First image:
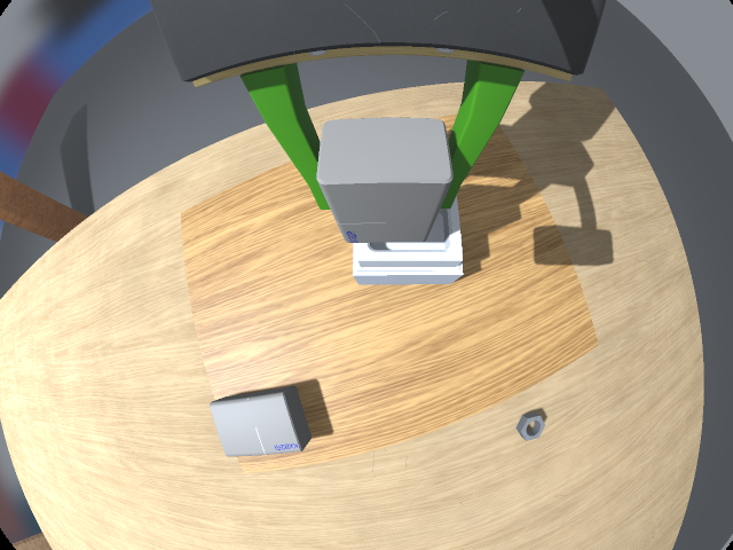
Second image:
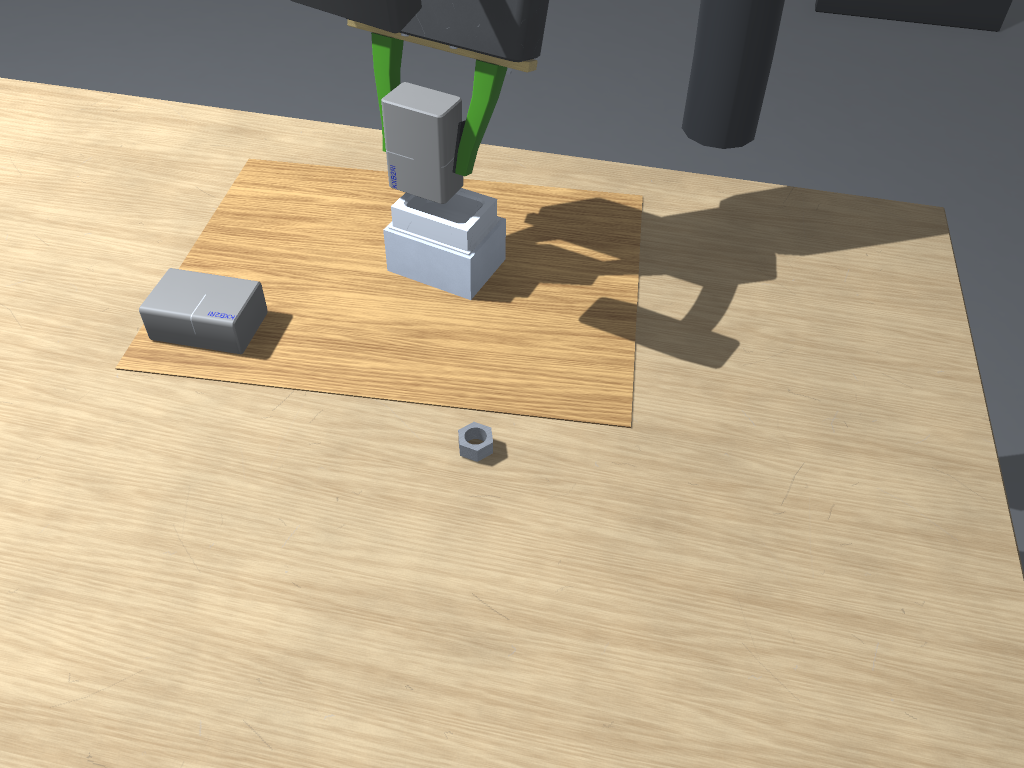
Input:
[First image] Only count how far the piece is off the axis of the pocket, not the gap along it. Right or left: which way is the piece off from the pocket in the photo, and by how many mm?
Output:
Left, 14 mm
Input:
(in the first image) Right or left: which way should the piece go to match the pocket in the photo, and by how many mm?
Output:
Right, 14 mm
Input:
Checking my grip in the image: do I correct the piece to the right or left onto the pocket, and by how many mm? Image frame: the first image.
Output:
Right, 14 mm
